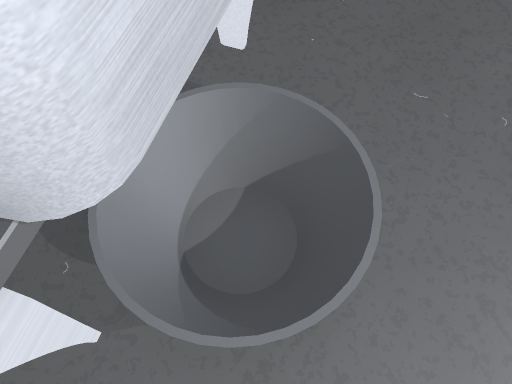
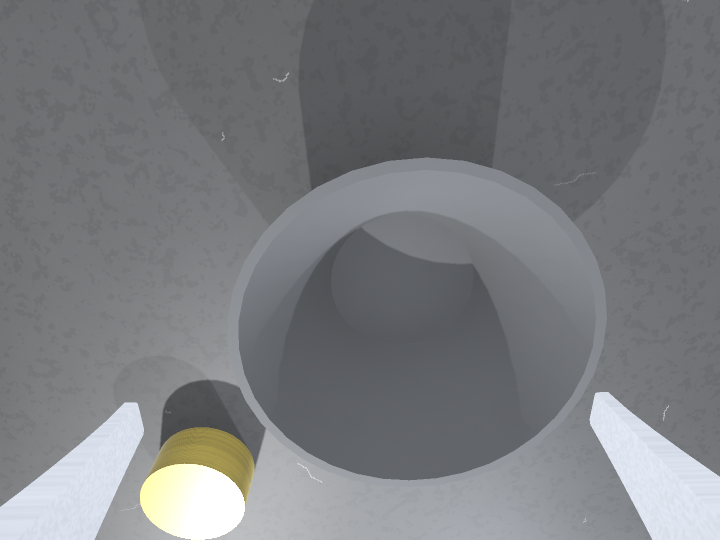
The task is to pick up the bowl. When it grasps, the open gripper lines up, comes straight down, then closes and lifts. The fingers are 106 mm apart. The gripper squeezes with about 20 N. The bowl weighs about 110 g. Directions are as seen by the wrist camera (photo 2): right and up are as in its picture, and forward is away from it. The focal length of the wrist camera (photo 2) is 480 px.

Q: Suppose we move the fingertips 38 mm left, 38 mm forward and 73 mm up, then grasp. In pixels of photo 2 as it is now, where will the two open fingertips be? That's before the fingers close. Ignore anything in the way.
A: (74, 145) and (411, 139)

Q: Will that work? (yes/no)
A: no

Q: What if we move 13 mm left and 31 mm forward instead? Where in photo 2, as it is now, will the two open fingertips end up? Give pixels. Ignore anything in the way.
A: (144, 384) and (498, 377)

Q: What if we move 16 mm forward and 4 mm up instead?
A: (168, 384) and (563, 376)

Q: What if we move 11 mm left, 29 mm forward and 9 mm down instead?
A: (149, 418) and (508, 410)

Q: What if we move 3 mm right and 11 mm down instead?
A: (153, 464) and (604, 454)
